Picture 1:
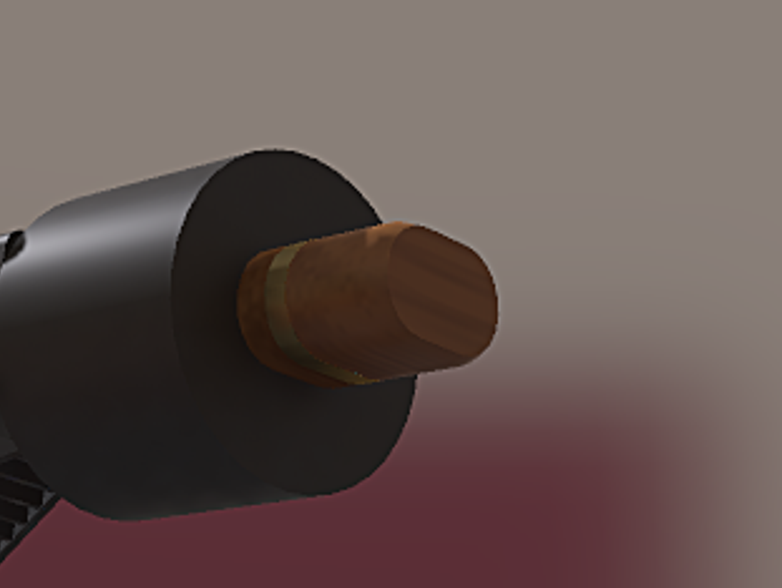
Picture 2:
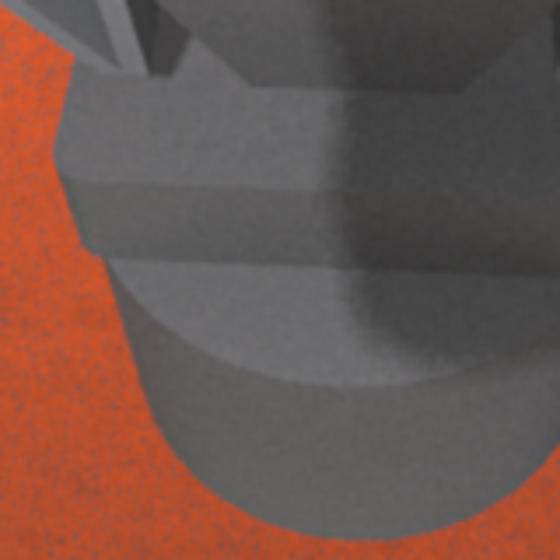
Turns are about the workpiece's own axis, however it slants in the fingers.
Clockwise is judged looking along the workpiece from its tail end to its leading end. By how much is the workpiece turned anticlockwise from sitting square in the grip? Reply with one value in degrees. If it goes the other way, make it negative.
-2
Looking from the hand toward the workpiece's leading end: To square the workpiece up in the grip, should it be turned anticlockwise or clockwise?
Anticlockwise
